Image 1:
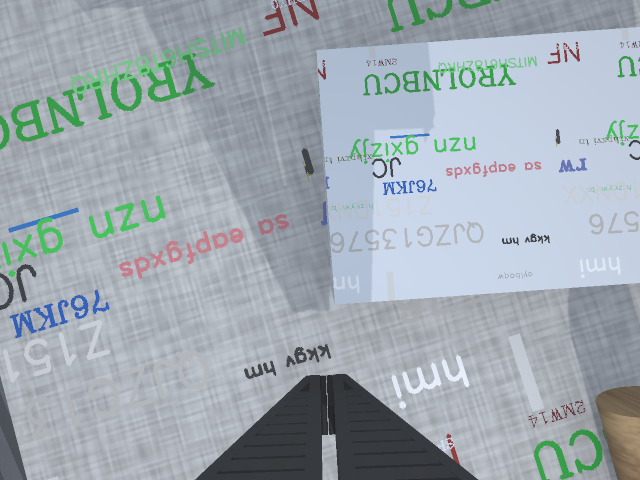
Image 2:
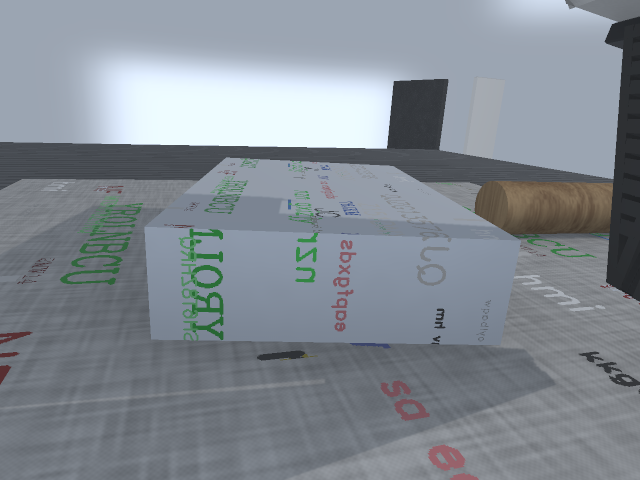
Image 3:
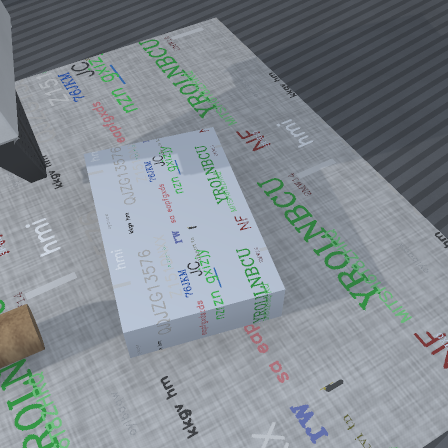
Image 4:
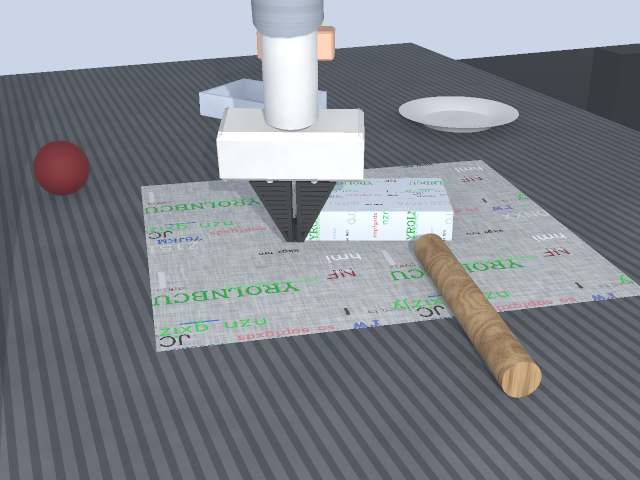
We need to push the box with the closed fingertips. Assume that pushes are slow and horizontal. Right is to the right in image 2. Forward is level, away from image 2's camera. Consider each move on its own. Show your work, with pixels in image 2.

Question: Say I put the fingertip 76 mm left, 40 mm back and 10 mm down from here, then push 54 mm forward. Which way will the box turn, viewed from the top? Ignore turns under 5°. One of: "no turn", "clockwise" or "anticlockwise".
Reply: Center of mass: (317, 220)
Path: (316, 444) to (317, 296)
Looking along the push, its line passes 1 mm right of the center of mass.
That leaves almost no lever to turn it.
Answer: no turn

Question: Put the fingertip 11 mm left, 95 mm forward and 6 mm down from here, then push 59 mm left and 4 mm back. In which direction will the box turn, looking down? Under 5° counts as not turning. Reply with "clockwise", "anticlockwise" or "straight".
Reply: Center of mass: (317, 220)
Path: (464, 219) to (332, 214)
Looking along the push, its line passes 26 mm right of the center of mass.
Pushing on the right turns it counterclockwise.
Answer: anticlockwise
